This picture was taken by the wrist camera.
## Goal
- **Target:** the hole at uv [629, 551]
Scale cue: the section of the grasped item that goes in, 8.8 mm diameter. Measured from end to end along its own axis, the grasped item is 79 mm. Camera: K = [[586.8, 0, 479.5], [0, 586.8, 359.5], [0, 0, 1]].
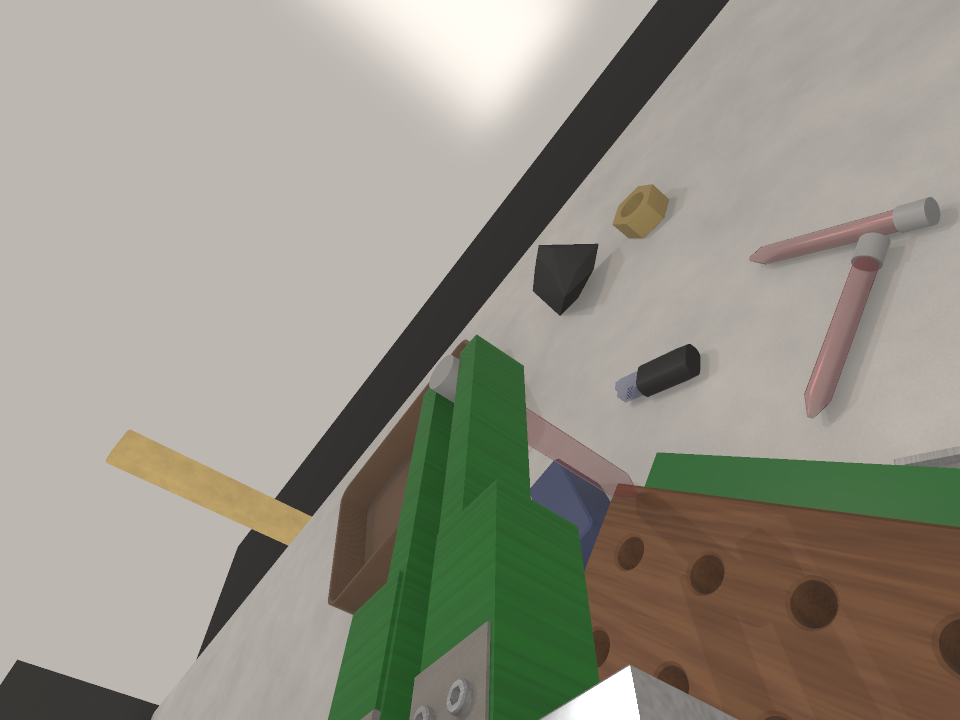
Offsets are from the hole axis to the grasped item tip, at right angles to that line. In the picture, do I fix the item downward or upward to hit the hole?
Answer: Fix it downward in the picture.

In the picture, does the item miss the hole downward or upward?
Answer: It misses upward in the picture.

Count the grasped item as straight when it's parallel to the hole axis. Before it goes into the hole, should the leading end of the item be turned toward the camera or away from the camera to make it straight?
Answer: toward

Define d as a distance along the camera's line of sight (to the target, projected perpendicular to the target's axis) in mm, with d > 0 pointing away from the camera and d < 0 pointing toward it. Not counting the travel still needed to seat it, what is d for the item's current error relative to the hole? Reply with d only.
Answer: 8.9
